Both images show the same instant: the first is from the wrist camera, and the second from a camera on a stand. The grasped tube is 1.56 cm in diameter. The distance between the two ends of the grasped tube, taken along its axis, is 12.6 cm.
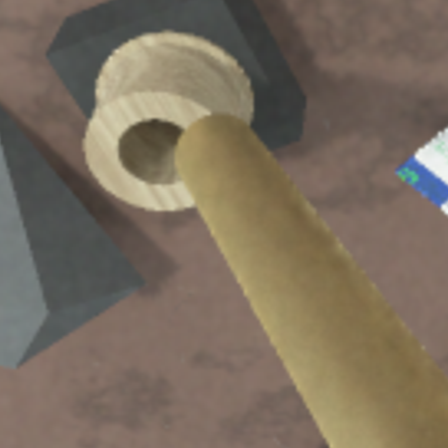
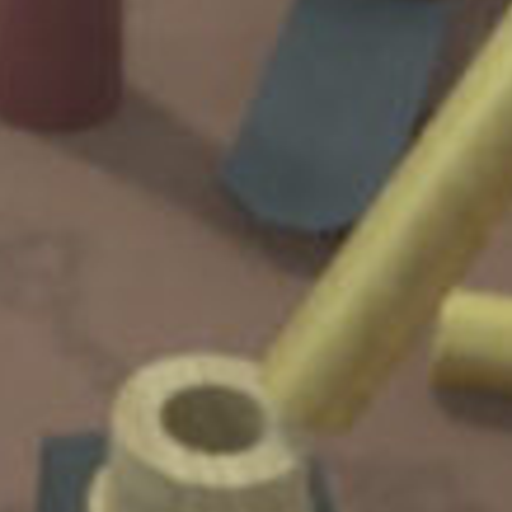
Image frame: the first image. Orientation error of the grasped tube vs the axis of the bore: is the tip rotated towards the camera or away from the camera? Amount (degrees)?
away, 21 degrees
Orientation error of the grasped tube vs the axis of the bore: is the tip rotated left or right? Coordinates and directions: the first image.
left
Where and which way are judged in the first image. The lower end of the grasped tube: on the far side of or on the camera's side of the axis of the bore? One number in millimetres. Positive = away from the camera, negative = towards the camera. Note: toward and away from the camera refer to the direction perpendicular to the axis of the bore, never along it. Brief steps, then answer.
The first image: tip at (215, 152), bore at (158, 152)
The second image: tip at (303, 399), bore at (214, 419)
Let g be the gap along the axis, d the offset away from the first image's camera, and s the offset to the right in the first image
s ≈ 10.4 mm
In the first image it looks -2.9 mm out along the axis: 0.63 g + 0.77 d - 0.03 s = -2.9
In the second image it looks 4.3 mm out along the axis: 0.77 g - 0.6 d - 0.24 s = 4.3
Solving: g = 3.8 mm, d = -6.5 mm
Answer: -6.5
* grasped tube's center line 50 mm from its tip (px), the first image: (300, 279)
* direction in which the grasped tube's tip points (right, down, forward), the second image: [-0.46, 0.71, 0.53]
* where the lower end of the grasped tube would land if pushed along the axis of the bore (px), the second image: (300, 420)
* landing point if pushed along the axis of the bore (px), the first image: (218, 139)
